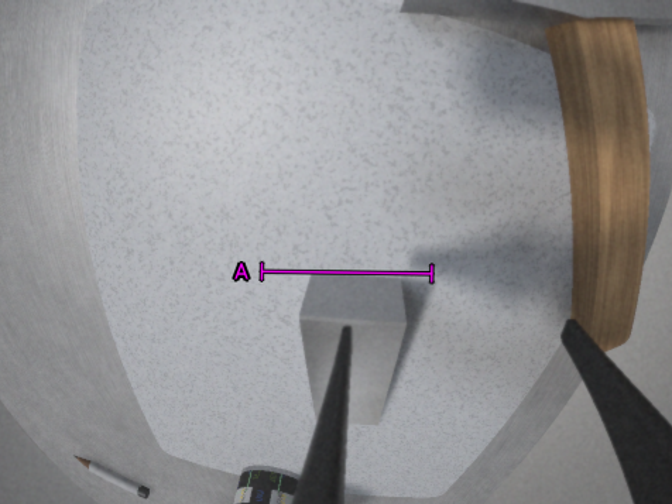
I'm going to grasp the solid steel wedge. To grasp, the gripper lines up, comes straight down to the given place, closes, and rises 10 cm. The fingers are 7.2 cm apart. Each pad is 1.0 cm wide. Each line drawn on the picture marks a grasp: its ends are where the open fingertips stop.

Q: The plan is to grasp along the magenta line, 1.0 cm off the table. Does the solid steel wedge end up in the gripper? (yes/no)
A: no
